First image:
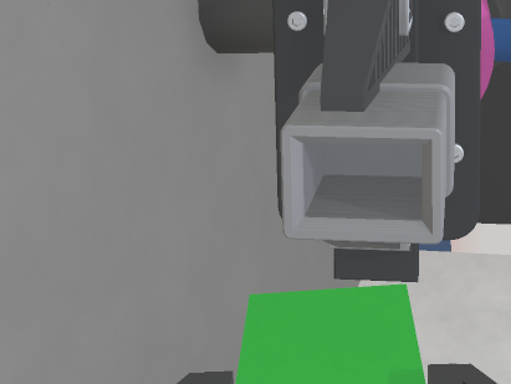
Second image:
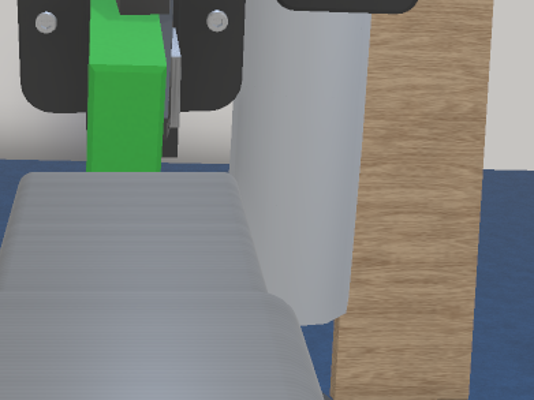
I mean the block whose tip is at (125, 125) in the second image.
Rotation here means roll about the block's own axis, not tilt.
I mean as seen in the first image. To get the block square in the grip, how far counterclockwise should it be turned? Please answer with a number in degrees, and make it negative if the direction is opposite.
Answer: -2

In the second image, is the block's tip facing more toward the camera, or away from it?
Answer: toward

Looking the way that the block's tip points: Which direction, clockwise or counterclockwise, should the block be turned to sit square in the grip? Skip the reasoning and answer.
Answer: clockwise
